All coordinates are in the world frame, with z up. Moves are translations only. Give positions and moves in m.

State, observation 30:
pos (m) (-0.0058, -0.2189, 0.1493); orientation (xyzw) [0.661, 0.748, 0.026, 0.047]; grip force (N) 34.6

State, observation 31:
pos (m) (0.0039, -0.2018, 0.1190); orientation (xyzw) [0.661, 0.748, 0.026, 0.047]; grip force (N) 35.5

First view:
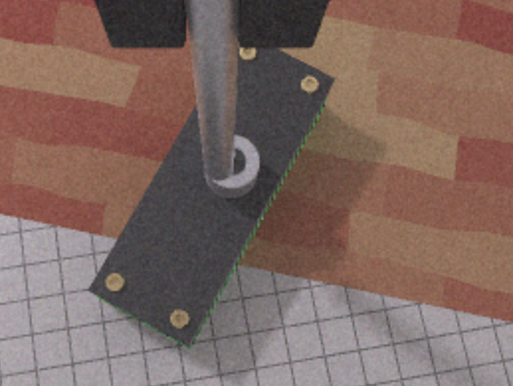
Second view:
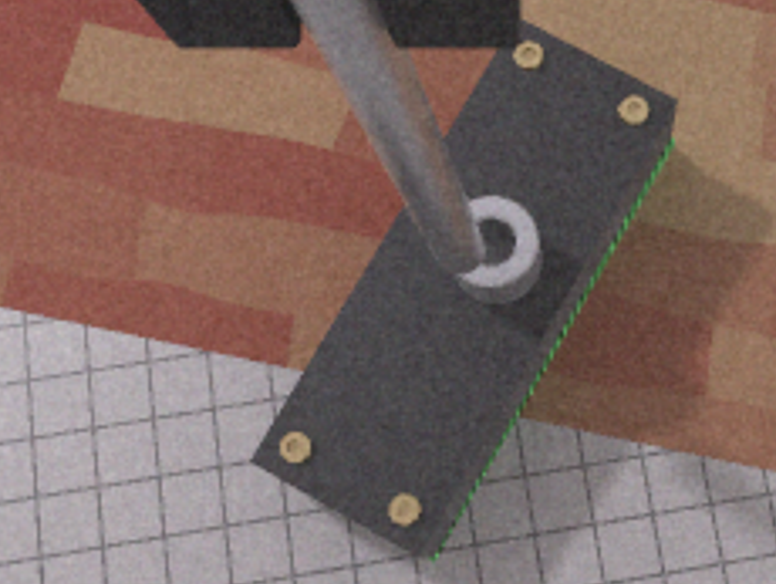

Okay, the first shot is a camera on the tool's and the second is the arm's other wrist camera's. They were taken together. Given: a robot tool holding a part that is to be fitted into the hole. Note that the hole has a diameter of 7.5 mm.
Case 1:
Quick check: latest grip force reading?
35.5 N

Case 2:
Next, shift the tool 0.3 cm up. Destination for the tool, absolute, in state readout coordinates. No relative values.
(0.0039, -0.2018, 0.1220)

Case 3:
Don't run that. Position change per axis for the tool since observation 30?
(0.0097, 0.0171, -0.0303)
